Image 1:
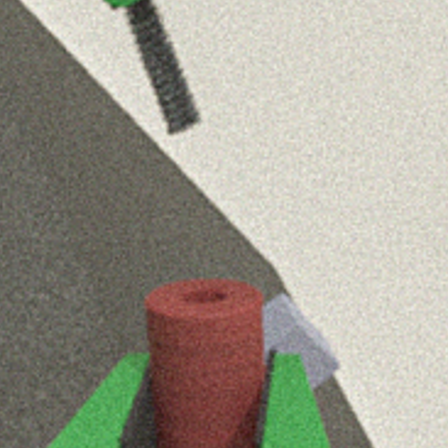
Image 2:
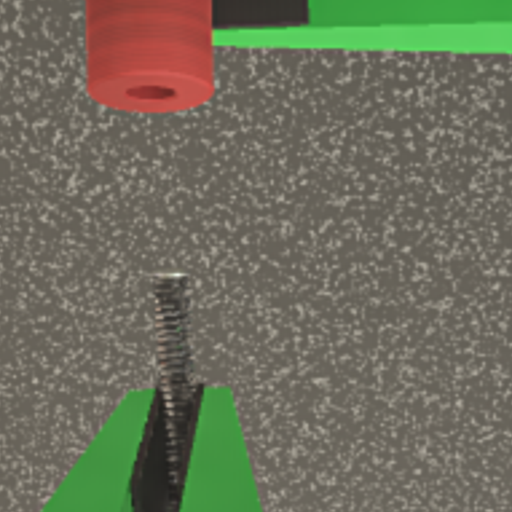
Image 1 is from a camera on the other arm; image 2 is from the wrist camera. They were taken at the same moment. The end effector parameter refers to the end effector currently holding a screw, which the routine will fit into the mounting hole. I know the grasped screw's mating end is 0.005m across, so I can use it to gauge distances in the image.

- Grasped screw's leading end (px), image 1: (186,128)
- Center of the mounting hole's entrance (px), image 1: (203,295)
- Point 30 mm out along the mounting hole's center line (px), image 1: (188,51)
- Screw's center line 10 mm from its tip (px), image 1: (153,44)
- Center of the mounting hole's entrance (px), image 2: (150,94)
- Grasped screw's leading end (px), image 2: (170,271)
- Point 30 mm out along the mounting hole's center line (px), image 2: (157,338)
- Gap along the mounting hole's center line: 21.6 mm
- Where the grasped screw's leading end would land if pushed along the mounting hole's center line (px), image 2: (165,96)
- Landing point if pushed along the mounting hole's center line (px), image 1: (197,300)
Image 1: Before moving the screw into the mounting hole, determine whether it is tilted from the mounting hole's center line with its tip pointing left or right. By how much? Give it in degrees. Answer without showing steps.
18 degrees right
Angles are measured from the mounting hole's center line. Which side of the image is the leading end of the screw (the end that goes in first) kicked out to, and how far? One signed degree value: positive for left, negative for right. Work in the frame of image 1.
-18°
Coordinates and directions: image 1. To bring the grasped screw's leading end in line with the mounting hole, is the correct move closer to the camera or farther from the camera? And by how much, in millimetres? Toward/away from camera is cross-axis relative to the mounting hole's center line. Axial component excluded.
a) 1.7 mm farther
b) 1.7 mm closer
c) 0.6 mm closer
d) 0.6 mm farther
a
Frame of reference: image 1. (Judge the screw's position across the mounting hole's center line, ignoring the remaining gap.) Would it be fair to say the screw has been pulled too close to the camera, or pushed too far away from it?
pulled
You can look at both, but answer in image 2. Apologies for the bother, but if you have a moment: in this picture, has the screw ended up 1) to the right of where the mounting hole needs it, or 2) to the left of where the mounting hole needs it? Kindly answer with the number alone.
1
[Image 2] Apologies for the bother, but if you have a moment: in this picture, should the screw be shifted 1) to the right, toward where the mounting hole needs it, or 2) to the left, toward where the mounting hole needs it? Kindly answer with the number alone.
2
